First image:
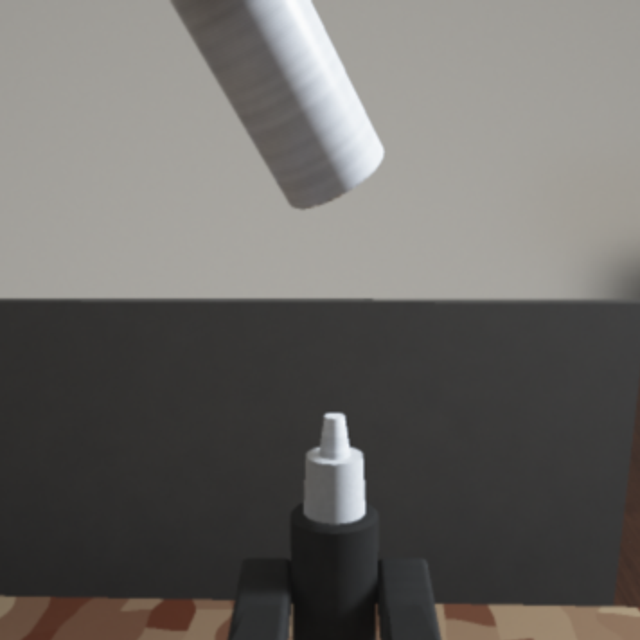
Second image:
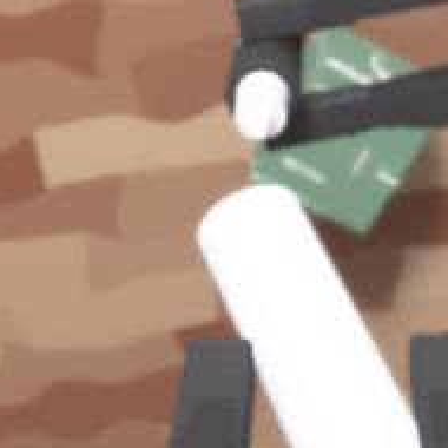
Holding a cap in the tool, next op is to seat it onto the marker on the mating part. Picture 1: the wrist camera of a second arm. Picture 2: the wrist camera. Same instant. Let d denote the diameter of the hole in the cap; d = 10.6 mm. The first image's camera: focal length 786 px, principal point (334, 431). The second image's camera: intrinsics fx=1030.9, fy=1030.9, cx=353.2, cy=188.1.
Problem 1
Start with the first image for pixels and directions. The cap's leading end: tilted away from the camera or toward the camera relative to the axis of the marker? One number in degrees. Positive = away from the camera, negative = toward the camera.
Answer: 22
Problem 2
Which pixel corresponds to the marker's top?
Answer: (334, 415)
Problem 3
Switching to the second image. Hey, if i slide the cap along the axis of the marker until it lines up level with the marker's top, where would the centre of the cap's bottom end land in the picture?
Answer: (260, 128)
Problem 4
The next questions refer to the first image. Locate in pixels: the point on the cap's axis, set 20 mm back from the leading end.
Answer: (255, 28)
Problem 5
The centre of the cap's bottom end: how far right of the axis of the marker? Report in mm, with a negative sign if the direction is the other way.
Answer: 0.2
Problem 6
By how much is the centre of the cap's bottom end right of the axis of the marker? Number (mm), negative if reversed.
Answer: 0.2
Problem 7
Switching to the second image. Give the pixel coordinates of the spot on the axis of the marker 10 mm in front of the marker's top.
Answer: (255, 155)
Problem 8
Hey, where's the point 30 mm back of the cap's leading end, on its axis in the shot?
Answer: (343, 416)
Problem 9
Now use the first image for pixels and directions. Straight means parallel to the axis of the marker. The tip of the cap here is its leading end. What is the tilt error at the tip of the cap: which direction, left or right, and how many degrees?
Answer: Right, 28°
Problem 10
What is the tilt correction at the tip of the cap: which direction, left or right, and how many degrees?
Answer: Left, 28°
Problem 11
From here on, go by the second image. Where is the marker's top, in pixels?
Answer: (258, 130)
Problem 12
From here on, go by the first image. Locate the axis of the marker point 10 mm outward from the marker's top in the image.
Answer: (334, 346)
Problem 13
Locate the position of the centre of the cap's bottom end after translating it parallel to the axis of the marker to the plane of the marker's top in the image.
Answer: (336, 416)
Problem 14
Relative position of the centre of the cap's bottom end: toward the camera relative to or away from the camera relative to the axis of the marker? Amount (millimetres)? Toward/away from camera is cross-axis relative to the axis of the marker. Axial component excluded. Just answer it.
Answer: Toward, 0.4 mm
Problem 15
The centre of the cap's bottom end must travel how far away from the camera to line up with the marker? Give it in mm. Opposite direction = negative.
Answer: 0.4
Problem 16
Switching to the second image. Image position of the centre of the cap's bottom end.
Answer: (248, 222)
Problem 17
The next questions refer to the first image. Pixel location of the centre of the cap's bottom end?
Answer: (336, 178)
